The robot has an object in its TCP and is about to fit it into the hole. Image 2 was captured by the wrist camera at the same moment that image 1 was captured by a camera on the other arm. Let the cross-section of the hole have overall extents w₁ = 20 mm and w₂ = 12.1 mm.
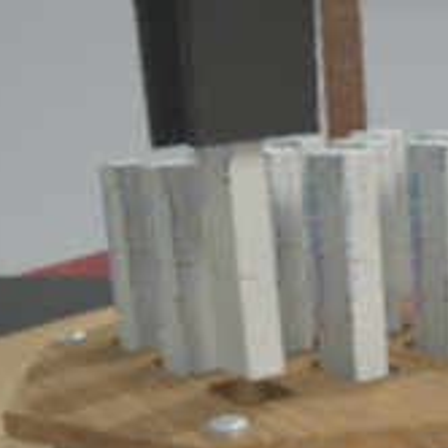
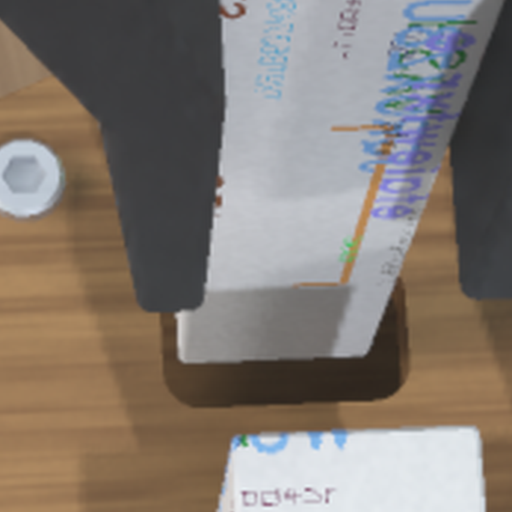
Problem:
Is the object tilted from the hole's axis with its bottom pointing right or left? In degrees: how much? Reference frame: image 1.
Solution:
0°
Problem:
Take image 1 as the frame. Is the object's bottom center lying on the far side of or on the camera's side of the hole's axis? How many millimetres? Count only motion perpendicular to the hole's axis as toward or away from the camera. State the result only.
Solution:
Camera's side, 1 mm
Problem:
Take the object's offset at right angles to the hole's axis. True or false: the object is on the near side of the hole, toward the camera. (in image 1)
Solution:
True
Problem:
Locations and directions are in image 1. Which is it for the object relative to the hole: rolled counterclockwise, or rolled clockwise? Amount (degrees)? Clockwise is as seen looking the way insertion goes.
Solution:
0°
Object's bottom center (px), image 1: (250, 369)
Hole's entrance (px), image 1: (249, 390)
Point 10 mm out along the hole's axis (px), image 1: (244, 338)
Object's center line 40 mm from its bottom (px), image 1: (228, 155)
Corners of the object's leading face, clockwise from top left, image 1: (217, 366), (250, 358), (285, 373), (250, 381)
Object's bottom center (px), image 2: (271, 317)
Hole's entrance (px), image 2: (284, 331)
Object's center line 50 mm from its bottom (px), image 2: (332, 45)
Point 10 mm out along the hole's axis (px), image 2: (294, 293)
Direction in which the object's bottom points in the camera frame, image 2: [-0.04, 0.17, 0.98]
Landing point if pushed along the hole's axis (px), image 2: (267, 333)
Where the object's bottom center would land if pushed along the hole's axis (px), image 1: (252, 391)
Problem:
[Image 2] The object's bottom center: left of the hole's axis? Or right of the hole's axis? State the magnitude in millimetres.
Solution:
Left, 1 mm
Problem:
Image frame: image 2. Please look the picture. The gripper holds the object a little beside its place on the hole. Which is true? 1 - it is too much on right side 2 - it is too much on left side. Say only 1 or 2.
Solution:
2
